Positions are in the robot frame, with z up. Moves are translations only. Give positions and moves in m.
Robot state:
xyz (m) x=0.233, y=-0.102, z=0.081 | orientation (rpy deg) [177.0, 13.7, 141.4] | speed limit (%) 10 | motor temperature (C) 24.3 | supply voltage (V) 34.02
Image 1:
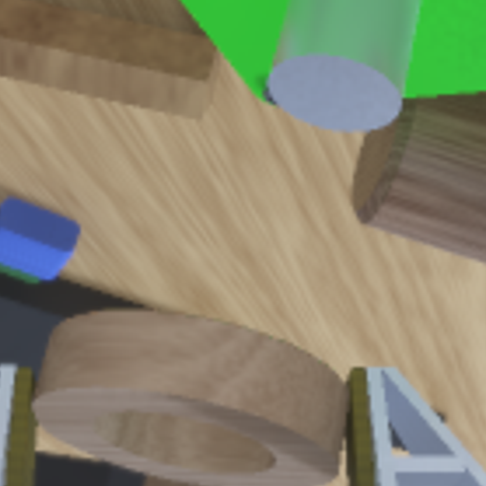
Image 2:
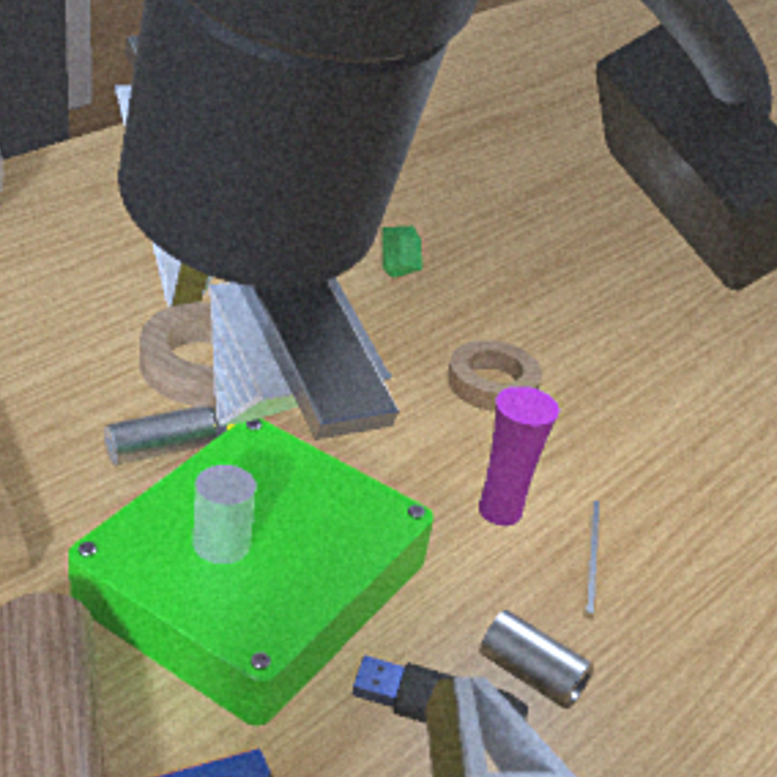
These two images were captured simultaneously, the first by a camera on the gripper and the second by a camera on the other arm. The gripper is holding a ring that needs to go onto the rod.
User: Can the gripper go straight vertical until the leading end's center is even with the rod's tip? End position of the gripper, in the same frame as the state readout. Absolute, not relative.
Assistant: x=0.233, y=-0.102, z=0.045

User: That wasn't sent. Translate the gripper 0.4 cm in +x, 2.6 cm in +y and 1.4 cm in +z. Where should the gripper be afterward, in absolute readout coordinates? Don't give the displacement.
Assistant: x=0.237, y=-0.076, z=0.095
